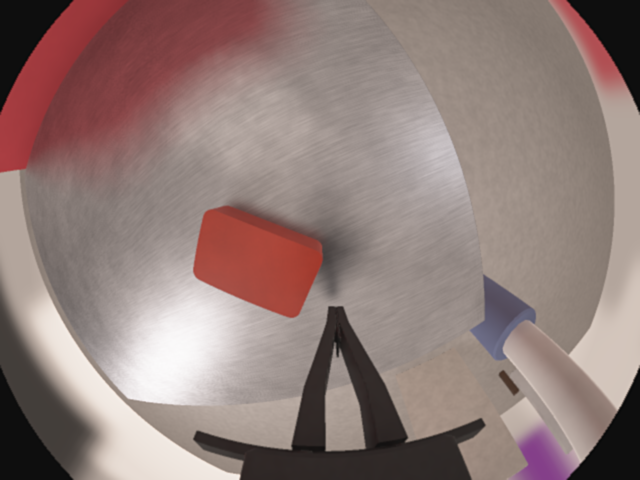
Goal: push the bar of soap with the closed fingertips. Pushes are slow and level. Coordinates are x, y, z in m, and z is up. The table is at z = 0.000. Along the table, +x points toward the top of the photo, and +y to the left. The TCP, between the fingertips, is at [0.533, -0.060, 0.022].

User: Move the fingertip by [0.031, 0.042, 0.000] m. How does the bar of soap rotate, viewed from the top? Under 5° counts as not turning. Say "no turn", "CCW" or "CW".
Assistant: no turn

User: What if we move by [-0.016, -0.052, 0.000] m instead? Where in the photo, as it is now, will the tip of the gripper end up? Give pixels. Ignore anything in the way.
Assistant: [393, 327]

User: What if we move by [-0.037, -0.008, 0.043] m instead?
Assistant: [347, 386]

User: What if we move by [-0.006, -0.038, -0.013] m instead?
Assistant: [377, 311]

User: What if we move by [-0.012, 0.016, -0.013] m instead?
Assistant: [315, 318]

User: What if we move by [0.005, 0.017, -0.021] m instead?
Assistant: [313, 297]
